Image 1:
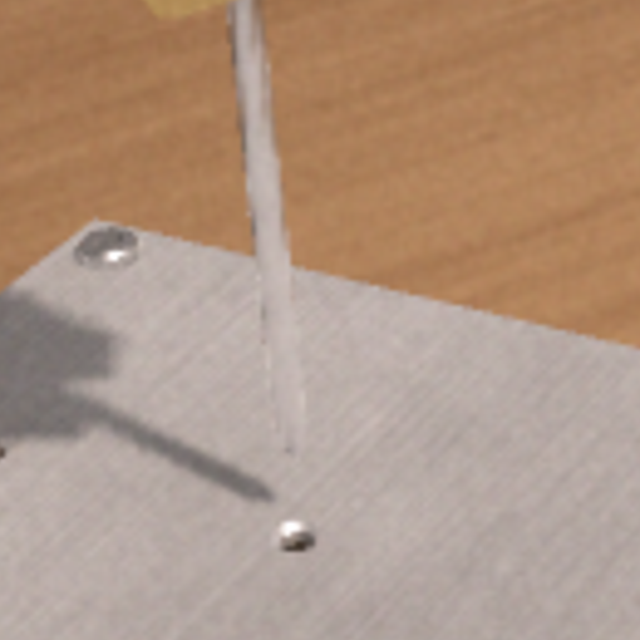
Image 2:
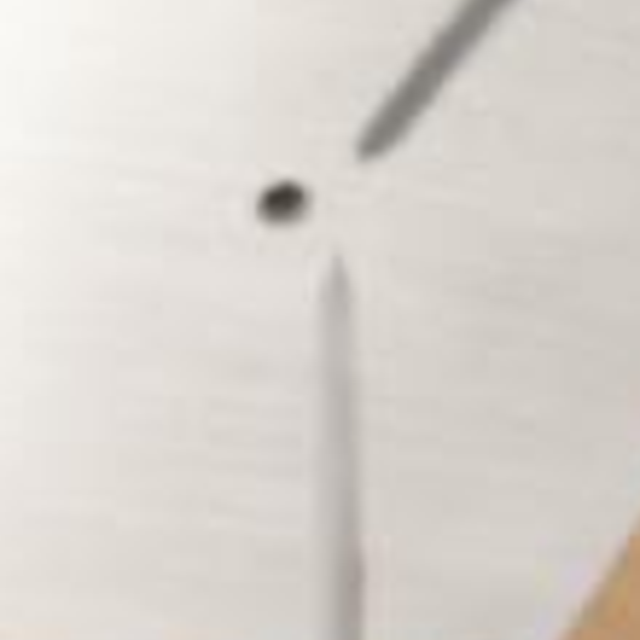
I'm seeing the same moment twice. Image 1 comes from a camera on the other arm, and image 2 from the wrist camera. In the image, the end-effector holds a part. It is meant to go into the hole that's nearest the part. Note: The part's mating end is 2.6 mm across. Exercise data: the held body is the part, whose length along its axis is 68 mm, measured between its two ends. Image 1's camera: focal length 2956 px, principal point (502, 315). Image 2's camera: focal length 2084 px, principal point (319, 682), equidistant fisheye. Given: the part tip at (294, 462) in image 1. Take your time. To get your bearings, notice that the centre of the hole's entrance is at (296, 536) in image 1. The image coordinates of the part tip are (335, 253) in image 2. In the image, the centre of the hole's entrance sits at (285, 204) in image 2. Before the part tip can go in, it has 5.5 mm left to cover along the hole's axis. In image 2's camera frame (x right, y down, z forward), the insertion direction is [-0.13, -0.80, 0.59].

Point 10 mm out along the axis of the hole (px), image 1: (286, 432)
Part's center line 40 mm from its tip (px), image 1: (248, 41)
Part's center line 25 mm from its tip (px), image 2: (338, 570)
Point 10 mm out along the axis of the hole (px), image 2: (305, 310)
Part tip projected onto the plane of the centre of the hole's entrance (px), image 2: (324, 197)
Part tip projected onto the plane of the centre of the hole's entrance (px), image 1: (300, 519)
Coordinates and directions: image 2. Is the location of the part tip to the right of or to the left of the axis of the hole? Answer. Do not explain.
Right
